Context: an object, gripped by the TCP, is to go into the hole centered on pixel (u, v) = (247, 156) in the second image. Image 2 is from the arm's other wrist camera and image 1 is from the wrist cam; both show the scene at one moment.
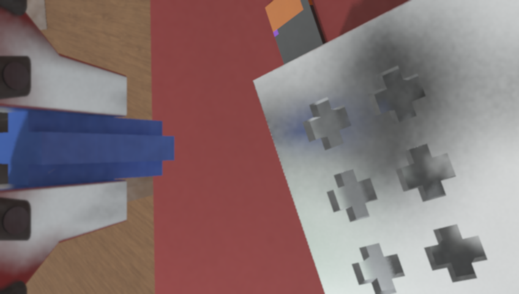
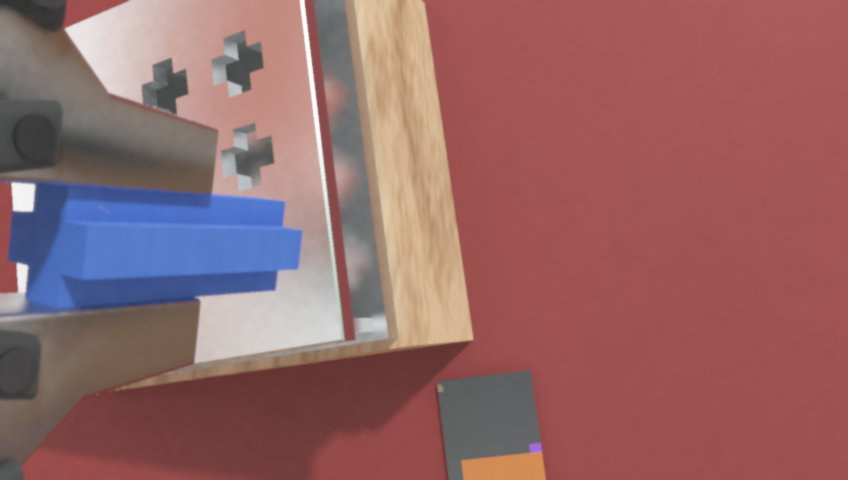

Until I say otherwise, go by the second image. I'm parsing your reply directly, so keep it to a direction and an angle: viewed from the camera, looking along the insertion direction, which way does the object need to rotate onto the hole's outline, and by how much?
counterclockwise 19°
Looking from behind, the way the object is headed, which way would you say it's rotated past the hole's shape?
Clockwise.
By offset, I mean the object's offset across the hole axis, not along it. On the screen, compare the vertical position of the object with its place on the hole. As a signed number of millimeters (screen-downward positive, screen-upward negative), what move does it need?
-14.5 mm
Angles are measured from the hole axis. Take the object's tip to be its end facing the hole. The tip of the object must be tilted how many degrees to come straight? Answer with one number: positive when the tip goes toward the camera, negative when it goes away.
-3°
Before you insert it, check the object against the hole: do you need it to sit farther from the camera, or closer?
Farther
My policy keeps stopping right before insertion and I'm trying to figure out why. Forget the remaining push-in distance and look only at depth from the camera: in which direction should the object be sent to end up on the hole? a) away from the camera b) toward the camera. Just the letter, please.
a
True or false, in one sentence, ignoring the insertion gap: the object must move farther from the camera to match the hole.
True, it must move farther from the camera.
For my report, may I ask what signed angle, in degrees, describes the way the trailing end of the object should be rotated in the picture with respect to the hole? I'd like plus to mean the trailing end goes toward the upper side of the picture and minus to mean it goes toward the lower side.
+5°
